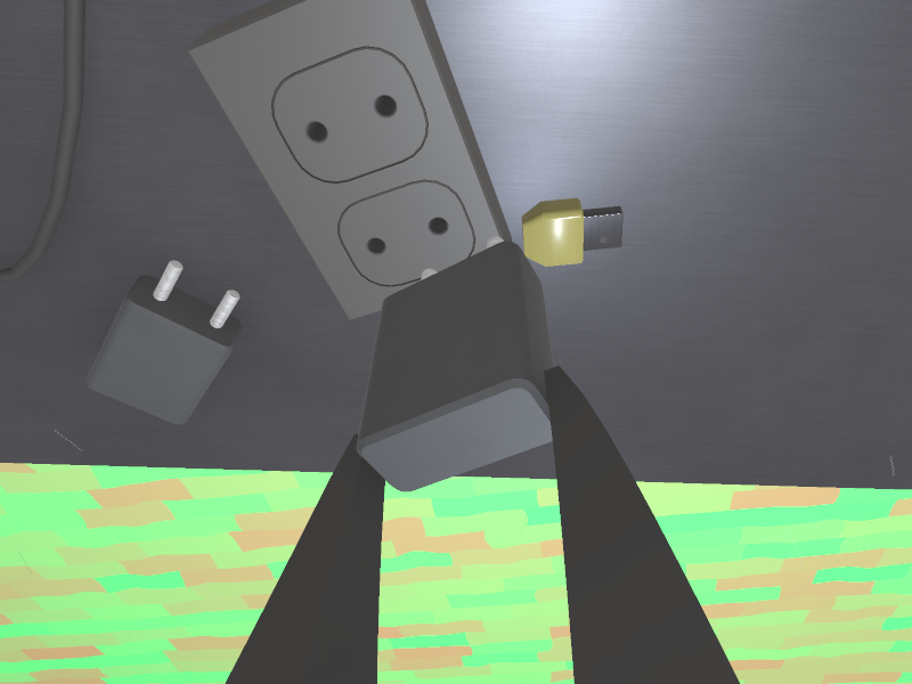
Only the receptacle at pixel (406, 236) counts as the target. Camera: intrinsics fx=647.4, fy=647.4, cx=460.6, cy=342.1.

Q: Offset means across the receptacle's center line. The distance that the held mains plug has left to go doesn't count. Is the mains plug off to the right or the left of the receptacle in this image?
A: The right
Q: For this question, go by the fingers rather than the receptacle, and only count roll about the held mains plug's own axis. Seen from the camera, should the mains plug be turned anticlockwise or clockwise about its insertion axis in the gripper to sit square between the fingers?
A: Clockwise
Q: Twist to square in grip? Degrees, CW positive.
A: +5°
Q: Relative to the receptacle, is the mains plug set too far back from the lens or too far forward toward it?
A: Too far forward toward the lens, 6.7 mm.
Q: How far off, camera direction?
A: 6.7 mm too close to the camera.
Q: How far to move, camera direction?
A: 6.7 mm away from the camera.
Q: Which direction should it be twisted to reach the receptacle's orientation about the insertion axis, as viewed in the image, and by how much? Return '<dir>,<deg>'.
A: clockwise,10
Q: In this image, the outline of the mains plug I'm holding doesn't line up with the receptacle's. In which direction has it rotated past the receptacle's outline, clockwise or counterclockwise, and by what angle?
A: Counterclockwise, 10°.
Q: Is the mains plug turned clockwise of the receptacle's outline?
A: No.
